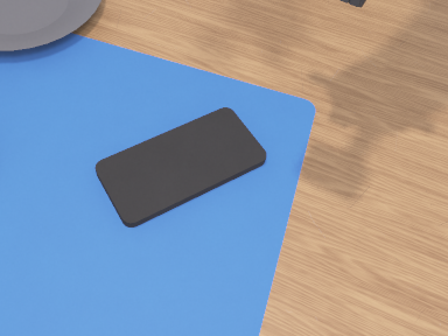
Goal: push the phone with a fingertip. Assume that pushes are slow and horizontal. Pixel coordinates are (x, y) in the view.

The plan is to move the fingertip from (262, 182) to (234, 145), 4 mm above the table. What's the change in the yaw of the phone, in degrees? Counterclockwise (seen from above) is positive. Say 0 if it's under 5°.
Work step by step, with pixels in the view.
In the view, it goes mostly up.
The center of mass is at (181, 163).
The push's line passes right of the center of mass.
Pushing up, right of the center of mass, turns it counterclockwise.
Answer: 22
